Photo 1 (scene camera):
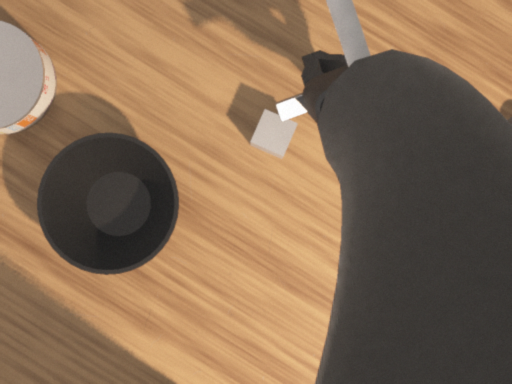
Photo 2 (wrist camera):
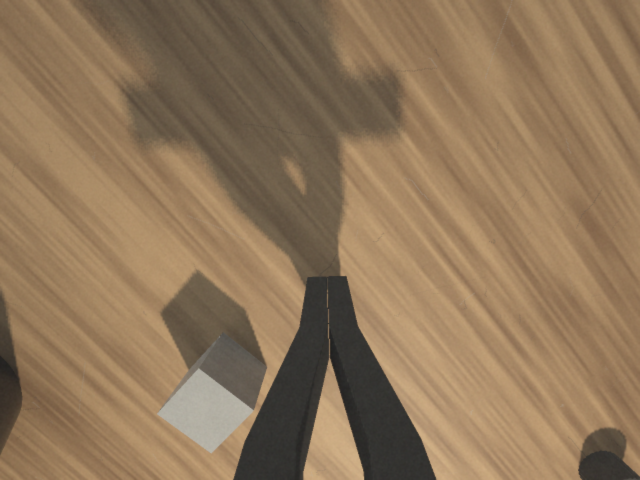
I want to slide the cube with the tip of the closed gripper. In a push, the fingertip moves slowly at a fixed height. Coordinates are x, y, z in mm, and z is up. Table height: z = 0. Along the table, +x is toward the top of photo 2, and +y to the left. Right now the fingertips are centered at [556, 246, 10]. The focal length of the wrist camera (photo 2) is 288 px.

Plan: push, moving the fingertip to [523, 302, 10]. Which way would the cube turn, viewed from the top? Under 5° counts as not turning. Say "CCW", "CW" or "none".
CCW

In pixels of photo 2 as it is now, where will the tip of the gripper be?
[204, 359]

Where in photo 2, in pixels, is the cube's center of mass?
[217, 388]

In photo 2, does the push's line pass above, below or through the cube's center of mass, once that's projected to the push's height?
Above it

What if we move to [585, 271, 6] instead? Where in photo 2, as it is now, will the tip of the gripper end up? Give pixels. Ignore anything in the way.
[267, 224]
